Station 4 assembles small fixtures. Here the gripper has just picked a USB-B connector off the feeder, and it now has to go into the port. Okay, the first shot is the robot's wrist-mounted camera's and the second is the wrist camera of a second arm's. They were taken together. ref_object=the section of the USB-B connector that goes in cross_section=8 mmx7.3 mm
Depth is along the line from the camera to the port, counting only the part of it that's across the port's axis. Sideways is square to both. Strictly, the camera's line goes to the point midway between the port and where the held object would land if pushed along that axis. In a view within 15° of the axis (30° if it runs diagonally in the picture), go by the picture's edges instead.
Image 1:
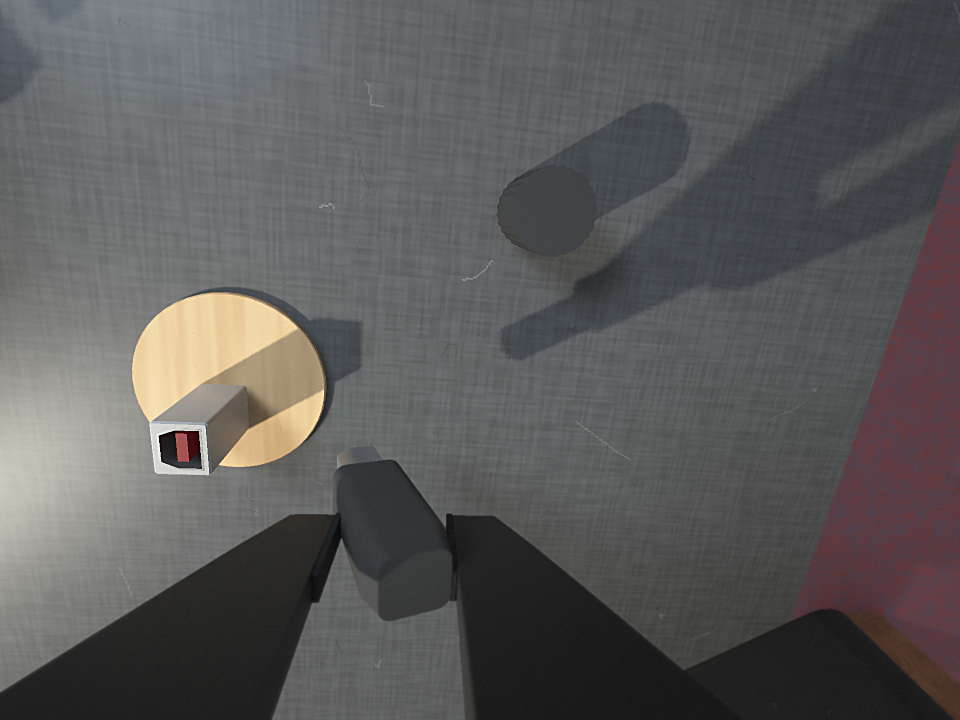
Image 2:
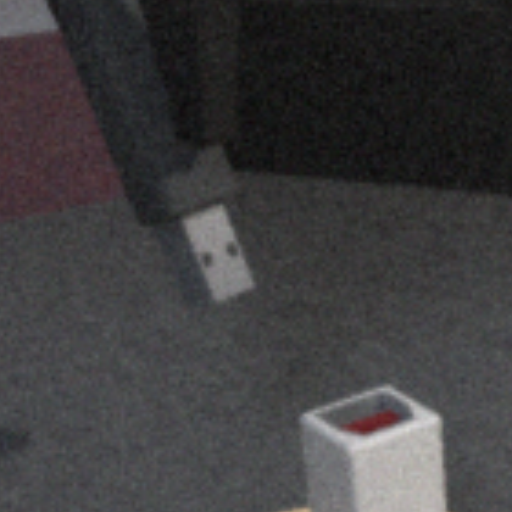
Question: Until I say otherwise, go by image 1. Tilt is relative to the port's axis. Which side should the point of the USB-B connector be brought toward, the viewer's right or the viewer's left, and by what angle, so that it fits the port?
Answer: The viewer's right, 11°
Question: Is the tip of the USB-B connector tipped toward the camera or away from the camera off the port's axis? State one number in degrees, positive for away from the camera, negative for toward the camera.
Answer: 16
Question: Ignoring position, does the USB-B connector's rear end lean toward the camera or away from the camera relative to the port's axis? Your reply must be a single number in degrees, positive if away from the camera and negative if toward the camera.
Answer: -16
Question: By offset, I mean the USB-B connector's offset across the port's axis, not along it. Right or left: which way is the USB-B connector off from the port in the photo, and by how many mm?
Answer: Right, 31 mm
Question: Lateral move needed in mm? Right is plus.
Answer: -31 mm
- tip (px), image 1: (355, 465)
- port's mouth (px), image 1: (180, 449)
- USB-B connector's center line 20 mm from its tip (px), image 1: (376, 507)
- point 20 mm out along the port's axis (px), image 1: (122, 505)
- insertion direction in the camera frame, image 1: [-0.09, -0.29, 0.95]
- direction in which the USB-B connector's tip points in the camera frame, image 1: [-0.40, -0.16, 0.90]
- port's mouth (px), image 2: (369, 415)
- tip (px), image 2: (224, 297)
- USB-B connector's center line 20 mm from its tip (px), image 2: (166, 151)
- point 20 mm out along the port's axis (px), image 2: (355, 248)
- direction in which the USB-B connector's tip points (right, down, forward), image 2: [0.31, 0.93, 0.20]
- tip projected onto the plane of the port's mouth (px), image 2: (228, 323)
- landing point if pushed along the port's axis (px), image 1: (357, 456)
